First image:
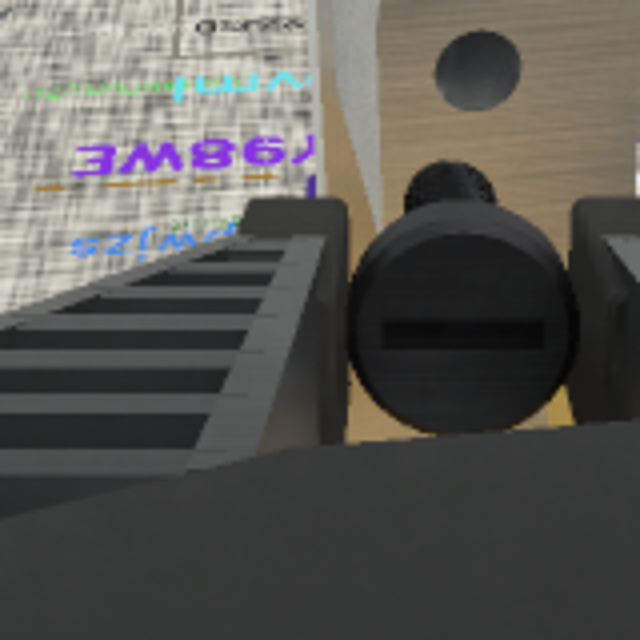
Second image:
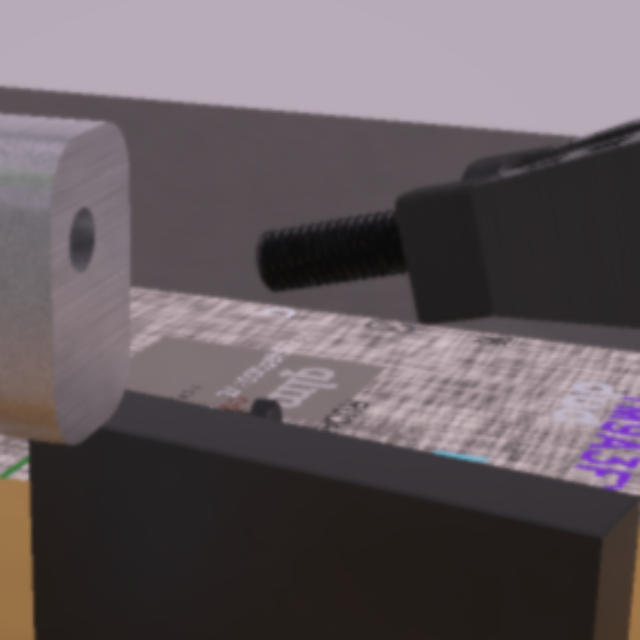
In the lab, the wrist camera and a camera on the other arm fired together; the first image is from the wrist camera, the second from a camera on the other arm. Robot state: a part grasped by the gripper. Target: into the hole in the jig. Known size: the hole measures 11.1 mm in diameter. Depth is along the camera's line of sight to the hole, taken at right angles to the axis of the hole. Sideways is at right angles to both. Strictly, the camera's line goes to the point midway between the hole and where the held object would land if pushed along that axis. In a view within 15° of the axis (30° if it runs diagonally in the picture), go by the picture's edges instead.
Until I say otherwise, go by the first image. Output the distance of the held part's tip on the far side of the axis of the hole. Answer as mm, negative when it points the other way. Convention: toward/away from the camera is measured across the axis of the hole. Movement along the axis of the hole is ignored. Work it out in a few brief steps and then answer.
The first image: tip at [449, 204], hole at [478, 71]
The second image: tip at [270, 261], hole at [82, 240]
Let g be the gap along the axis, d the offset away from the first image's camera, and s the offset to the right in the first image
s ≈ -8.8 mm
In the first image it looks 11.3 mm out along the axis: 0.46 g + 0.89 d + 0.04 s = 11.3
In the second image it looks 29.4 mm out along the axis: 0.92 g + 0.22 d + 0.31 s = 29.4
Solving: g = 36.3 mm, d = -5.7 mm
So: -5.7
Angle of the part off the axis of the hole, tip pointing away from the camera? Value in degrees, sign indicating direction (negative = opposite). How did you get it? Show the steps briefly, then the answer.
Tip at [449, 204]
30 mm back along its center line: [458, 289]
If it were straight, that would be at [510, 366]
The difference has a component of 82.3 px towards the camera
At about 9.1 px/mm, that's 82.3 / 9.1 = 9.0 mm
Its rear end leans asin(9.0 / 30) = 17° that way, so its tip points away from the camera
So: +17
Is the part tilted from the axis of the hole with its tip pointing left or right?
Right
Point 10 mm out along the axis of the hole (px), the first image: [494, 106]
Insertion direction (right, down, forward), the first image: [-0.16, -0.55, 0.82]
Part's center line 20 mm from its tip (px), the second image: [386, 243]
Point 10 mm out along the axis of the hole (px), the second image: [138, 245]
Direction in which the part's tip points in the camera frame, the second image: [-0.86, 0.09, 0.51]
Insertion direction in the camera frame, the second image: [-0.95, -0.12, 0.30]
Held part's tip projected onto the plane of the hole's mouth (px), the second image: [57, 241]
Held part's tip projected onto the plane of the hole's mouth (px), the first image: [397, 61]
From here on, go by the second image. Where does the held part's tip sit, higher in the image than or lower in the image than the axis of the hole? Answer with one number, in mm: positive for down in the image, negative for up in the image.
+0.5
